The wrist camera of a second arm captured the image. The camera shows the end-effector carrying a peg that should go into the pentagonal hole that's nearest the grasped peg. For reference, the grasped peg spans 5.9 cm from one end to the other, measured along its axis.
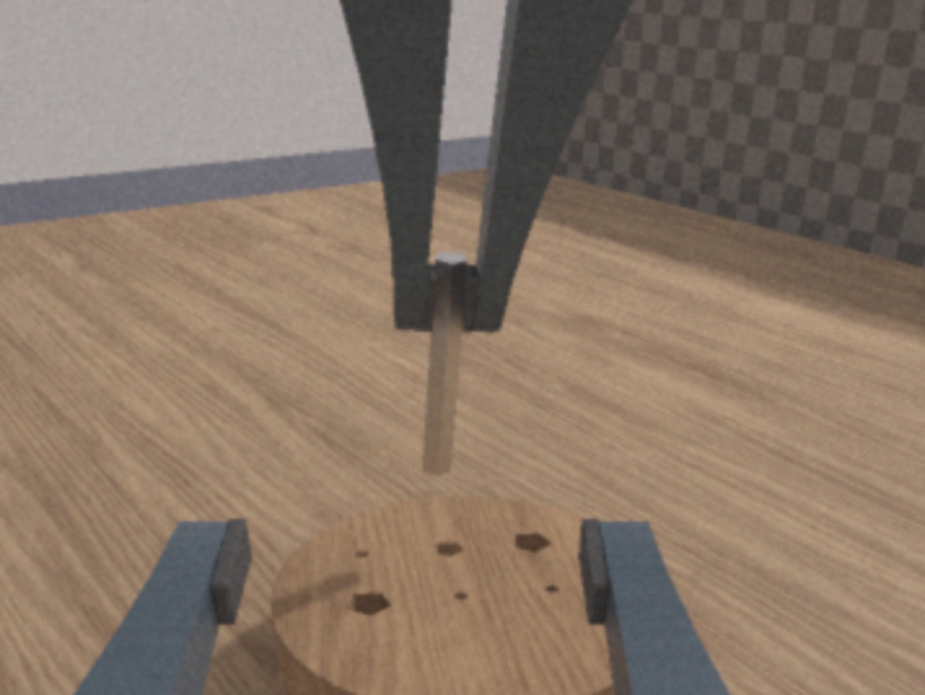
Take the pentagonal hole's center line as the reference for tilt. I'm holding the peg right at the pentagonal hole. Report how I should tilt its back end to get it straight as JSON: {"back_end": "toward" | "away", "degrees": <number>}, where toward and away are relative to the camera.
{"back_end": "away", "degrees": 6}

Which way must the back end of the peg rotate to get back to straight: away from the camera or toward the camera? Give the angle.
Away from the camera, 6°

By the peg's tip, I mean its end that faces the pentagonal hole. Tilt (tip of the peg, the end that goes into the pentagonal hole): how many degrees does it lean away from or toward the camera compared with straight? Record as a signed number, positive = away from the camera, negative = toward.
6°

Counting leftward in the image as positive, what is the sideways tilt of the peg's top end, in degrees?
-4°

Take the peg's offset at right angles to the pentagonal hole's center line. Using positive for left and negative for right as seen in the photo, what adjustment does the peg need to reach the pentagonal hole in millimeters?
-3.2 mm
